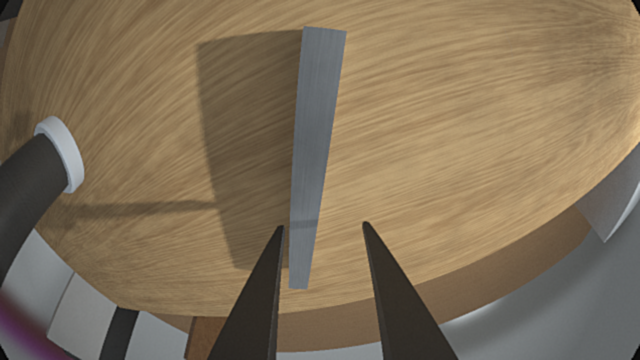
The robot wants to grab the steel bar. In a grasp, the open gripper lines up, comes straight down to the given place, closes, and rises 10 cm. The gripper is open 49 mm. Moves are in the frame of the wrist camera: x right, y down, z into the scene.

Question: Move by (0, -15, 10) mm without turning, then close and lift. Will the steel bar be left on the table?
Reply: No

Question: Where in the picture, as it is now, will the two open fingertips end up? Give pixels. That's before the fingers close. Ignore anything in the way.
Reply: (286, 201) and (359, 198)

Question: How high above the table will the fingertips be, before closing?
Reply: 15 mm

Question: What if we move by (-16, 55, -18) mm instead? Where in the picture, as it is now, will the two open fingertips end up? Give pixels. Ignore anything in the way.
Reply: (259, 315) and (337, 315)
